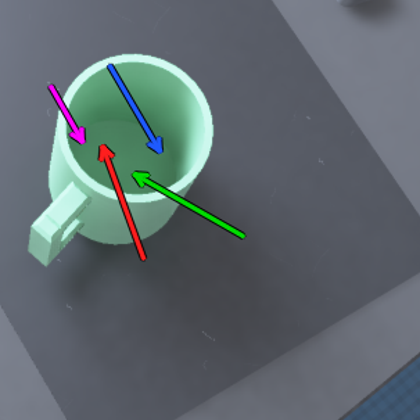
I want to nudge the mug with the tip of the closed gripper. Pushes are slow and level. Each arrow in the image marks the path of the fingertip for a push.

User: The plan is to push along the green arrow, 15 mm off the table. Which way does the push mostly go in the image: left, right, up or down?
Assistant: left

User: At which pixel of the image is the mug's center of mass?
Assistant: [114, 167]

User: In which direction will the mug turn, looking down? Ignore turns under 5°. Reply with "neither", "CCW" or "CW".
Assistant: CCW
